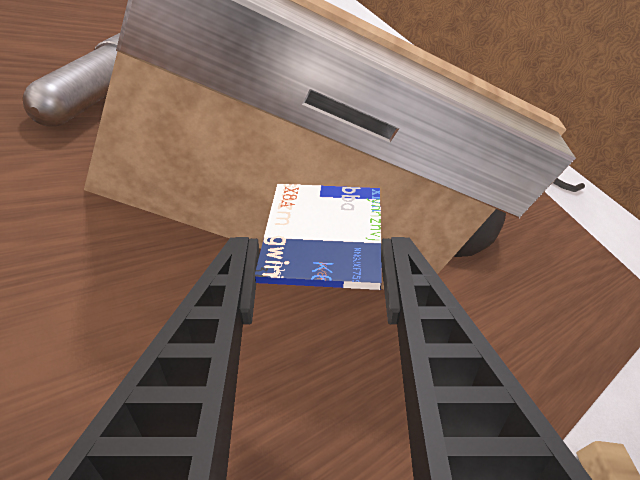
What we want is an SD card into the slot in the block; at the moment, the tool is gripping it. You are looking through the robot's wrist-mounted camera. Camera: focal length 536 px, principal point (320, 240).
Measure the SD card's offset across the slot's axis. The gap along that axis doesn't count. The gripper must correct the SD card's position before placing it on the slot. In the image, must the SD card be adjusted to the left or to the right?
To the right
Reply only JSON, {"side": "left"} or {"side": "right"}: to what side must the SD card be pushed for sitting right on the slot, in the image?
{"side": "right"}
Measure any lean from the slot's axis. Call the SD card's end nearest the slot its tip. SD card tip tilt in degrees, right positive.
5
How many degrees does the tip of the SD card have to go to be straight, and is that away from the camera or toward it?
3°, toward the camera
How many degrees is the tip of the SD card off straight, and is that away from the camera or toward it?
3°, away from the camera
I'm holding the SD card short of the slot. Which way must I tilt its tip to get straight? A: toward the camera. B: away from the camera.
A
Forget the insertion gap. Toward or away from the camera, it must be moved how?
Toward the camera
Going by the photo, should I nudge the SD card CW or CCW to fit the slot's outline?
Nudge it 26° CW.
